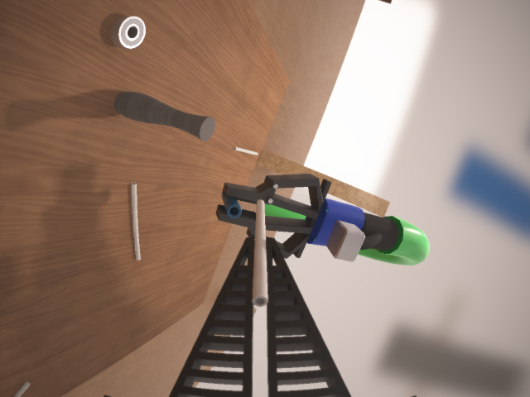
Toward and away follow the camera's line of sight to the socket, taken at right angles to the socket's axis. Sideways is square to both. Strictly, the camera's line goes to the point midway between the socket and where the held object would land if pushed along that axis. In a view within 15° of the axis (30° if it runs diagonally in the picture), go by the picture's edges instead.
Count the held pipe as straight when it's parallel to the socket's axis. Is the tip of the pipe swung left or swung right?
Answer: It's swung right.
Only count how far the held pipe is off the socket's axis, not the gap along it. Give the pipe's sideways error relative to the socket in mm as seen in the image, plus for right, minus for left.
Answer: +22.3 mm
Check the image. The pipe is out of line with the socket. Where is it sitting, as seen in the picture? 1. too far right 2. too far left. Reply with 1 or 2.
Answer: 1
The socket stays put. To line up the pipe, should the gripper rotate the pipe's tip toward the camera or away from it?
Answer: Rotate the tip 7° toward the camera.
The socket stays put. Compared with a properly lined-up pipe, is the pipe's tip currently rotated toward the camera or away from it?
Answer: The tip is rotated 7° away from the camera.
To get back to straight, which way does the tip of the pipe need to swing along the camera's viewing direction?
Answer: Toward the camera
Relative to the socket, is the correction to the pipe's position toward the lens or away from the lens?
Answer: Away from the lens
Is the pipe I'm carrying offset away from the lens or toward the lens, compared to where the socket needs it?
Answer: It's offset toward the lens.
